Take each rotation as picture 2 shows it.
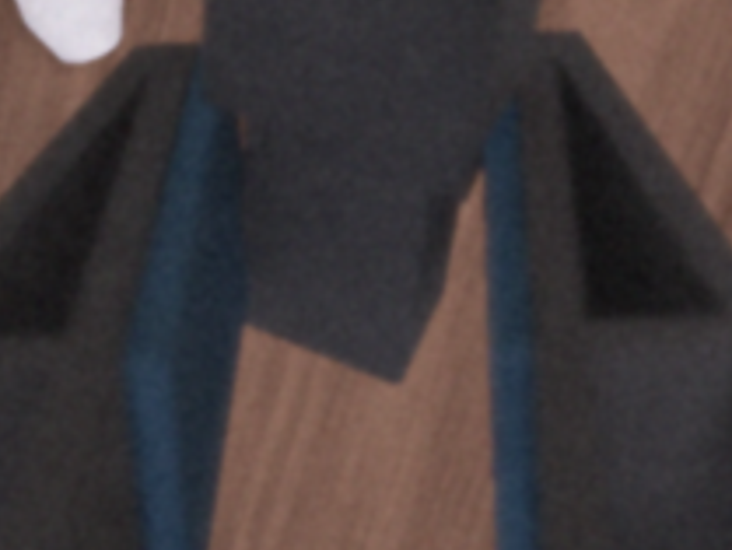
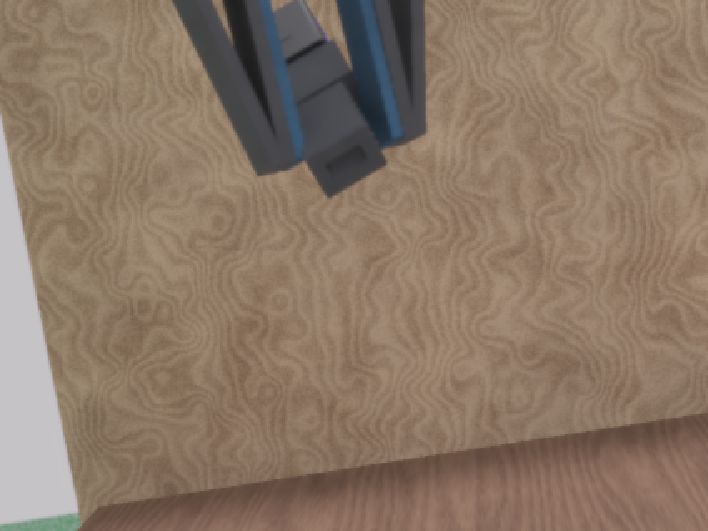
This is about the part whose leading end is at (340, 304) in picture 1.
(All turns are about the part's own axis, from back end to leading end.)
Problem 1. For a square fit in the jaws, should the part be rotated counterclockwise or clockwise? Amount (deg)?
clockwise, 22°
